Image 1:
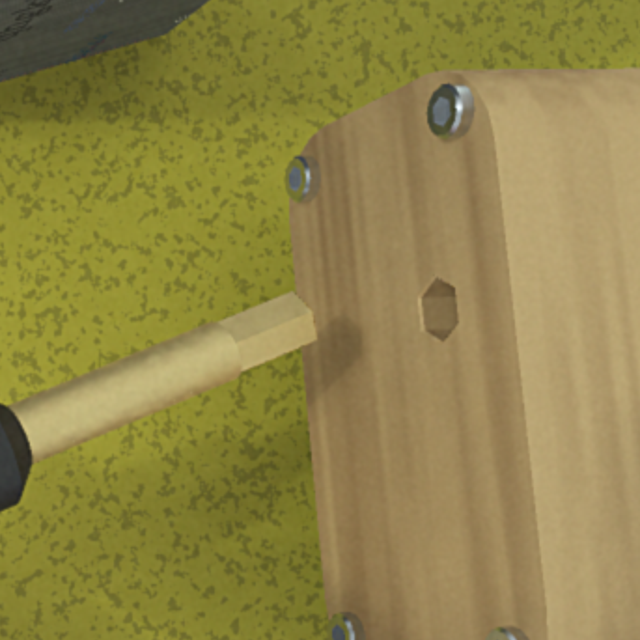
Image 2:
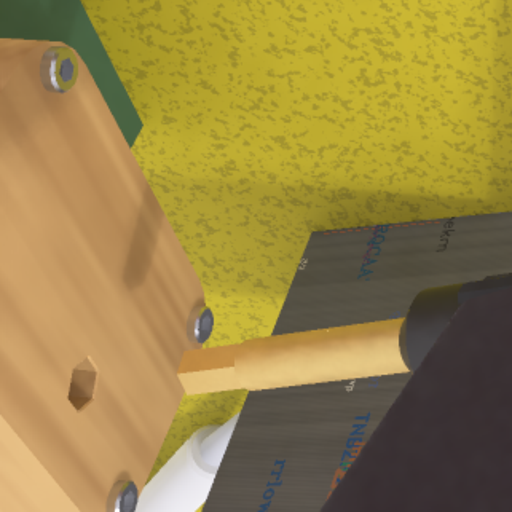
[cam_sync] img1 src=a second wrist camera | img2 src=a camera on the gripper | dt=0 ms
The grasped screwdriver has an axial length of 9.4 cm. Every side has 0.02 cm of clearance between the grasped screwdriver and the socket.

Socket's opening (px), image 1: (437, 309)
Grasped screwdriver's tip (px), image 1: (300, 317)
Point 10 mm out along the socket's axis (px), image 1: (353, 312)
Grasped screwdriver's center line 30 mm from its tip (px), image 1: (61, 417)
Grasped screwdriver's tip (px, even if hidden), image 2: (192, 372)
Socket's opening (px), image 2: (84, 384)
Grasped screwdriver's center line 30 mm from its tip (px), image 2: (377, 348)
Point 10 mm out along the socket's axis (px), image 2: (153, 391)
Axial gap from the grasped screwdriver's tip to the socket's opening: 14.2 mm
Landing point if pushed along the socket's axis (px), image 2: (94, 363)
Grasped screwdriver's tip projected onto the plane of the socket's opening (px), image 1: (419, 313)
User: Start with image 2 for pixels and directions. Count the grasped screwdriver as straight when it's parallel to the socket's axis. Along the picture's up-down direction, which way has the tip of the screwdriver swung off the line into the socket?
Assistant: Downward
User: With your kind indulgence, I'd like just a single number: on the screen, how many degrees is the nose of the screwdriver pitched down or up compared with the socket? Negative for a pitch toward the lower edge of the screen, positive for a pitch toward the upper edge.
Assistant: -10°
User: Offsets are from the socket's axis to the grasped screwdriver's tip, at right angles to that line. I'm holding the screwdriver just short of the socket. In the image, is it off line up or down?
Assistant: up
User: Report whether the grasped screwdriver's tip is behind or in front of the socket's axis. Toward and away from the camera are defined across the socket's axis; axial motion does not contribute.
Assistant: Behind
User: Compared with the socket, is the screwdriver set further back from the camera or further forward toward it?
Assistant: Further back
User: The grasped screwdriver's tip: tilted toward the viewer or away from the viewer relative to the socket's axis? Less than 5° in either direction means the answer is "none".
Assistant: Away
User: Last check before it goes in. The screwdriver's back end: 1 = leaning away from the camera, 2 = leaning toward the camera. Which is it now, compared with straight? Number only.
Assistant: 2
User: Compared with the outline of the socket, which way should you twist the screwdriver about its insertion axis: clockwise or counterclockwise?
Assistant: Twist it counterclockwise.
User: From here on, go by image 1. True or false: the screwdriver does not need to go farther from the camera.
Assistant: True
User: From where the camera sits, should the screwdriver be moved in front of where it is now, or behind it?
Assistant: in front
